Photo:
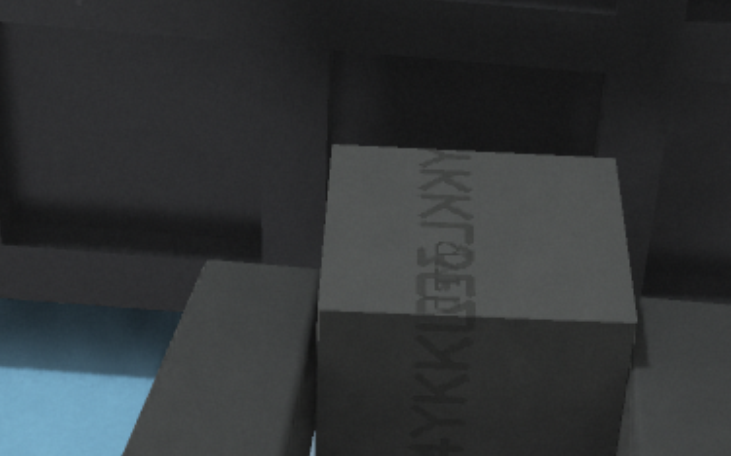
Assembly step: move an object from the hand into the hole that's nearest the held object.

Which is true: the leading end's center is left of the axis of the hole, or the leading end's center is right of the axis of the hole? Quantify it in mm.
1.0 mm right

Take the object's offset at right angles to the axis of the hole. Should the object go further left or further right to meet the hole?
left

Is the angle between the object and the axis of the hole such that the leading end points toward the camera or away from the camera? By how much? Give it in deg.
0.1° toward

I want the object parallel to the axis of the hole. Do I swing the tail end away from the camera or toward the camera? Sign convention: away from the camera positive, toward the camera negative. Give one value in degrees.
-0.1

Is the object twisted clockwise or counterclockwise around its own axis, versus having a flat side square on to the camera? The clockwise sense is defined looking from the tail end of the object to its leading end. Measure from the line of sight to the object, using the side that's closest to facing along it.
clockwise

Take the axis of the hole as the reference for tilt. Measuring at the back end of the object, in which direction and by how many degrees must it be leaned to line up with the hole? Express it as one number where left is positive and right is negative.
+3.3°

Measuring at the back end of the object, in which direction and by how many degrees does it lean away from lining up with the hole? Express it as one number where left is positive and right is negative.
-3.3°

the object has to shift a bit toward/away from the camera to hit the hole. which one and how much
toward, 0.9 mm

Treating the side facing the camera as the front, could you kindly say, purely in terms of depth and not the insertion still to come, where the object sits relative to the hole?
Behind it
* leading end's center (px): (465, 262)
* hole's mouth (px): (460, 175)
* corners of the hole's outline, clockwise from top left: (329, 49), (608, 73), (579, 290), (323, 270)
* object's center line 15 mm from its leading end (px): (467, 384)
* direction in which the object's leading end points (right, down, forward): [-0.05, -0.59, 0.80]
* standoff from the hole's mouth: 11.0 mm
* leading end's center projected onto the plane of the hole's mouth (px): (471, 185)
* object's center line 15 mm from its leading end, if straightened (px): (456, 383)
